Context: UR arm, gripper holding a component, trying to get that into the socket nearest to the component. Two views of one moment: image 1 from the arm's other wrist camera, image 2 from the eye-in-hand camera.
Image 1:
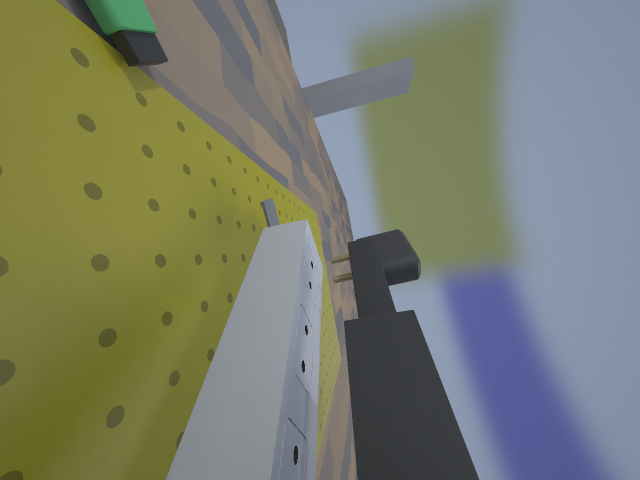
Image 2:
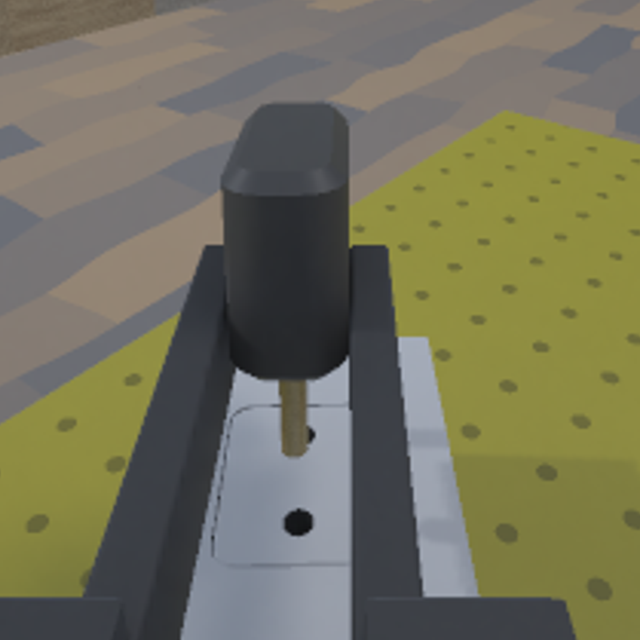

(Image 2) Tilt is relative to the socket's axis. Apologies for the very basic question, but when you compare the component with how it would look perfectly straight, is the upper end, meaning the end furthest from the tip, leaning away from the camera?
Yes
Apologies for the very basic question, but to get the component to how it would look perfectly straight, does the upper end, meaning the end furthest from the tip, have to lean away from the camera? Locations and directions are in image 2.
No
